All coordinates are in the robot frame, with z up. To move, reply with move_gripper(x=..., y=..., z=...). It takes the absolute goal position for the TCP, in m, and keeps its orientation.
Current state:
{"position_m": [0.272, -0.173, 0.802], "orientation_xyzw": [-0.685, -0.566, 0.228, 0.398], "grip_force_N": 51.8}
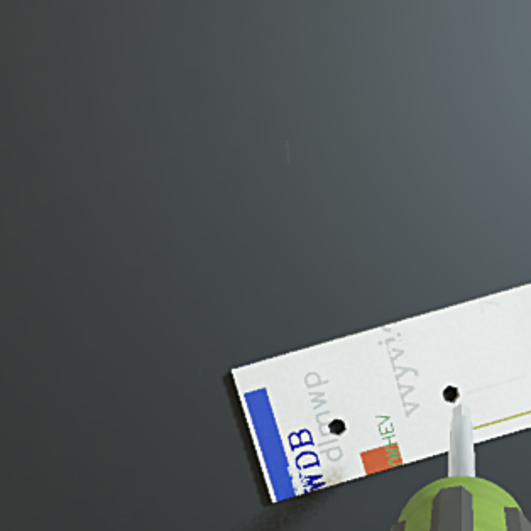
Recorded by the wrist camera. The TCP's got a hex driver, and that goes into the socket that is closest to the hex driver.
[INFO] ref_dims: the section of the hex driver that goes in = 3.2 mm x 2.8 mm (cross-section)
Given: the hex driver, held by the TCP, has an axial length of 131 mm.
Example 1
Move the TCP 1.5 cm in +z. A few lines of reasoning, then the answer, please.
Now at [0.272, -0.173, 0.802]
Move by [0.000, 0.000, 0.015]
x: 0.272 + 0.000 = 0.272
y: -0.173 + 0.000 = -0.173
z: 0.802 + 0.015 = 0.817
Answer: move_gripper(x=0.272, y=-0.173, z=0.817)
